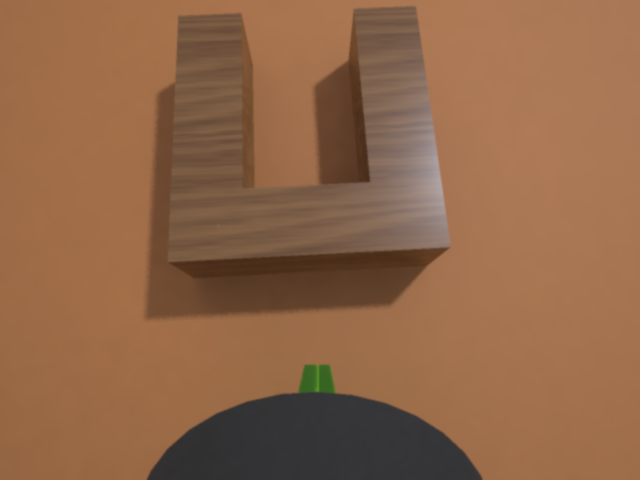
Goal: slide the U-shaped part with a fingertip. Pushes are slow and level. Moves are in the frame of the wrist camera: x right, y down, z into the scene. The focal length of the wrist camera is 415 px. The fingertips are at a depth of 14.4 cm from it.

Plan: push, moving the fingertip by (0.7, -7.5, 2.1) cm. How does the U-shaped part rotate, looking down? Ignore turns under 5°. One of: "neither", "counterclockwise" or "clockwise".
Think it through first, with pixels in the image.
The push goes from (317, 384) to (335, 175).
In the image, it goes mostly up.
The center of mass is at (305, 157).
The push's line passes right of the center of mass.
Pushing up, right of the center of mass, turns it counterclockwise.
Answer: counterclockwise
